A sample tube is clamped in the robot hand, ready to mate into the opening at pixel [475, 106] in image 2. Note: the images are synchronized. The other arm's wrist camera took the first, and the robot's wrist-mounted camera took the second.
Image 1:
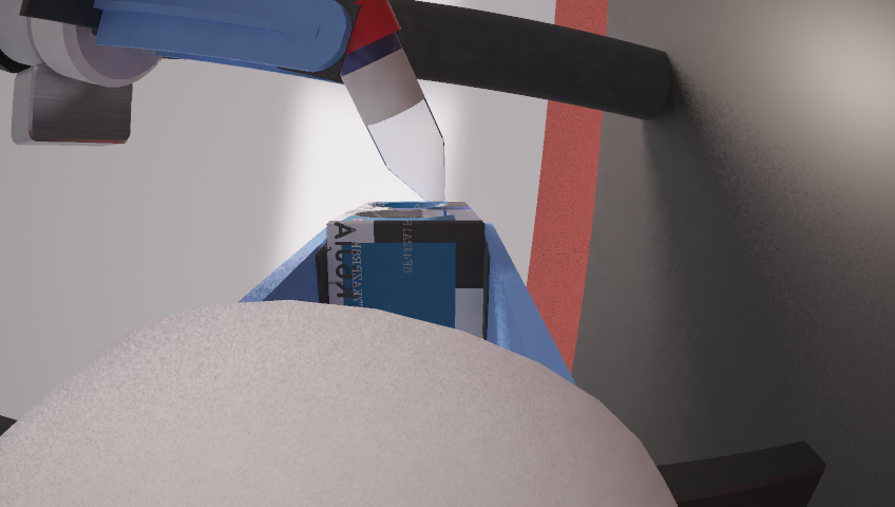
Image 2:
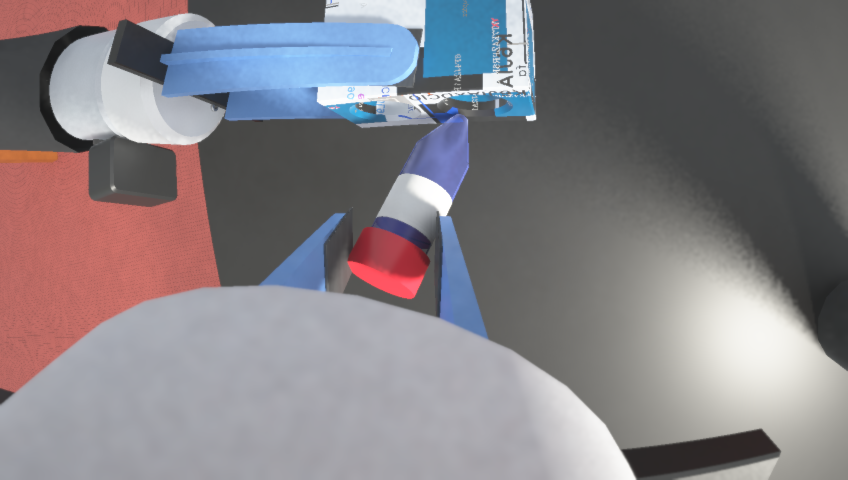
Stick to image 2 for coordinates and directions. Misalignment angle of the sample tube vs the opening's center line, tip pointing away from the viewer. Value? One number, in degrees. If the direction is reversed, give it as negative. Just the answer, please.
21

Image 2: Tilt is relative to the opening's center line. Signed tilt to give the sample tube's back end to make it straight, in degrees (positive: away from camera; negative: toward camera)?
+21°

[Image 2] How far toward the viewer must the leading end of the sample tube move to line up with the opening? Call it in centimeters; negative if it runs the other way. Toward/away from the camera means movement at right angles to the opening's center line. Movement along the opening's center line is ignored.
1.11

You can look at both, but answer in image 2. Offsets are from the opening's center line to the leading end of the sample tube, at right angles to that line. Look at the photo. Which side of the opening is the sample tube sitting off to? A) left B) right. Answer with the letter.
A

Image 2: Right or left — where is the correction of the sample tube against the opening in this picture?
Right

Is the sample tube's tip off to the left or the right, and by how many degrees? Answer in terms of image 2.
The right, 21°

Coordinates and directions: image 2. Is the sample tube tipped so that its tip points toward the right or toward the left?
Its tip points toward the right.
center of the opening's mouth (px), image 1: (409, 205)
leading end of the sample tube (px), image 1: (438, 202)
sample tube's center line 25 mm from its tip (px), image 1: (406, 134)
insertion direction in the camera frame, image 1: [0.00, 0.99, 0.17]
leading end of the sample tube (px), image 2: (461, 118)
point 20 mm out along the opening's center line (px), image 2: (474, 161)
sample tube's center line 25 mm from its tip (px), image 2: (434, 171)
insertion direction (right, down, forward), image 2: [0.03, -1.00, 0.02]
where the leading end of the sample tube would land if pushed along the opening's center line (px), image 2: (461, 114)
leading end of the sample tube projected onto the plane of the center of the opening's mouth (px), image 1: (438, 206)

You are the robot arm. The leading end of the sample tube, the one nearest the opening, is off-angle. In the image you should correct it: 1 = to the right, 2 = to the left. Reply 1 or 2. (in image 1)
2
